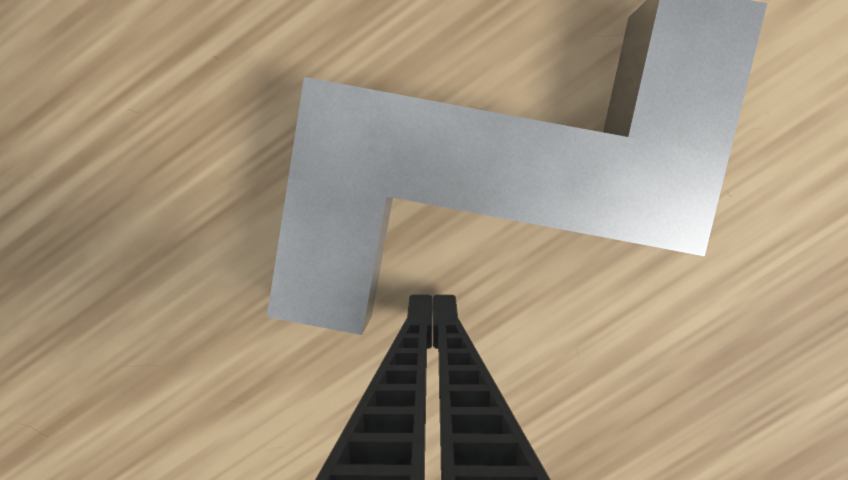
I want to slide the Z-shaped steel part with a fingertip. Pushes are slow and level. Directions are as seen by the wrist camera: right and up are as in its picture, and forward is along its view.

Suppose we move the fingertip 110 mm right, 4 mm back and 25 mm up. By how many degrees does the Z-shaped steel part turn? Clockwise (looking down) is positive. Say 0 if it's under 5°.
0
